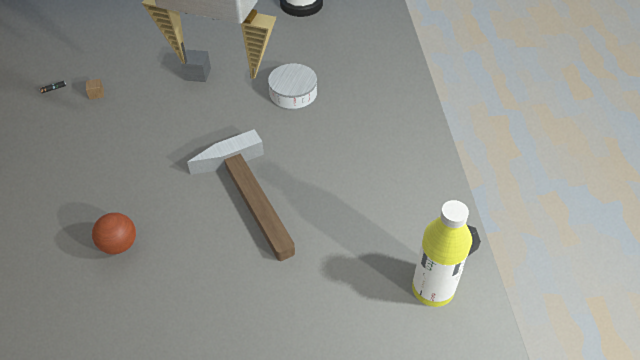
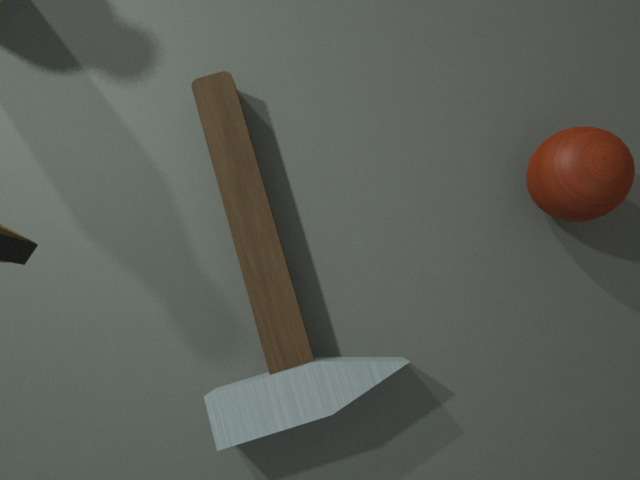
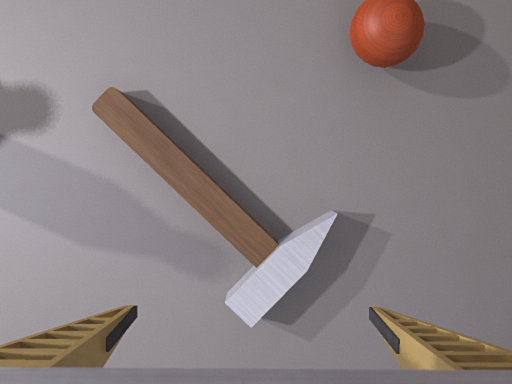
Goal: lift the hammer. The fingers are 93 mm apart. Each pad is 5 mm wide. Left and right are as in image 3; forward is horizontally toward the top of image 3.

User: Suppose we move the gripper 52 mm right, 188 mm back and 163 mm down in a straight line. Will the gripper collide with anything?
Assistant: No
